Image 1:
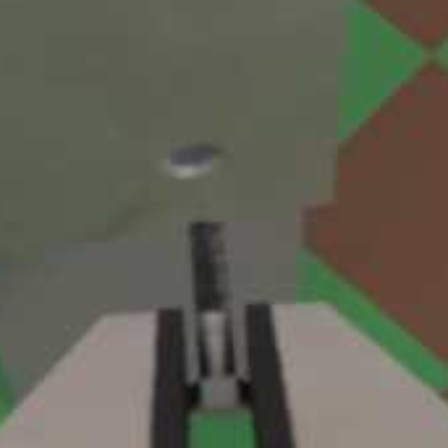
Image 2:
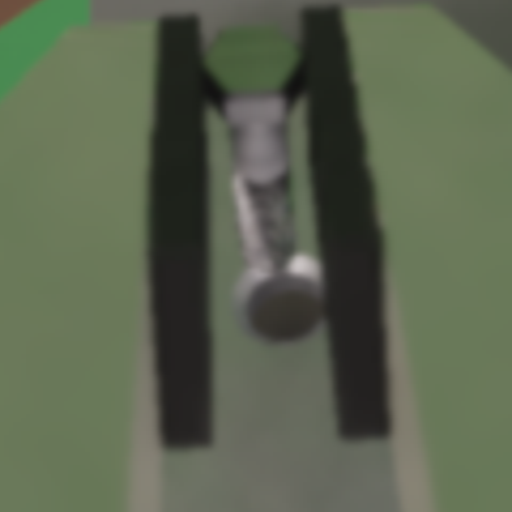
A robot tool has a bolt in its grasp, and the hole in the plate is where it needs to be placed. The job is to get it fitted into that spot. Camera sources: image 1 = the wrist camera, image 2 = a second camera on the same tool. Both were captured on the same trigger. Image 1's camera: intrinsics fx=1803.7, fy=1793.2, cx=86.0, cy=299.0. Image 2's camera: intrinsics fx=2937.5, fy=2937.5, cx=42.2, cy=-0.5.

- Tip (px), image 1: (206, 223)
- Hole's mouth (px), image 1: (194, 161)
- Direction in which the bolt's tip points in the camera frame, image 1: [-0.05, -0.95, 0.32]
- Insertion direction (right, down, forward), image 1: [-0.14, -0.91, 0.38]
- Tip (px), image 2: (268, 254)
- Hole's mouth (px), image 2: (283, 299)
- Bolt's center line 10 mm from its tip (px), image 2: (258, 134)
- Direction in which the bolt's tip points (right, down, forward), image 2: [0.11, 0.65, 0.75]
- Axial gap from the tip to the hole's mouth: 6 mm
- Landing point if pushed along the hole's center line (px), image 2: (285, 316)
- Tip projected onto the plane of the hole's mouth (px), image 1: (193, 155)
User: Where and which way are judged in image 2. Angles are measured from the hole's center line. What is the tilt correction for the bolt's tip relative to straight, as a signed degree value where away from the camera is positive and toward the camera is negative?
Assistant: +3°
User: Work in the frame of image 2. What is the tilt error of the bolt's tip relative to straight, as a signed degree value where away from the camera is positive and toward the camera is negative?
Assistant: -3°
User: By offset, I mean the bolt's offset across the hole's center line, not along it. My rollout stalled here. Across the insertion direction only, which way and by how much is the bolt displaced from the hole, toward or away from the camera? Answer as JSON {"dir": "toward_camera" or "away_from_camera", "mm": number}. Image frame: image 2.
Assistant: {"dir": "toward_camera", "mm": 1}
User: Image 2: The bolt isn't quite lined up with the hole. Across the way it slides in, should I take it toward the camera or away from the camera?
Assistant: away
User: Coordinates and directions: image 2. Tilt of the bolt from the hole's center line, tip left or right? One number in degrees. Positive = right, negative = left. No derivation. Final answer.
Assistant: -6
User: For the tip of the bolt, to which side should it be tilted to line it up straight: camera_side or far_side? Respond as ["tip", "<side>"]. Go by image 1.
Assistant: ["tip", "far_side"]
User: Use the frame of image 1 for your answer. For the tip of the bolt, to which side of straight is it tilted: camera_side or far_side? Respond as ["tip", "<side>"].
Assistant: ["tip", "camera_side"]
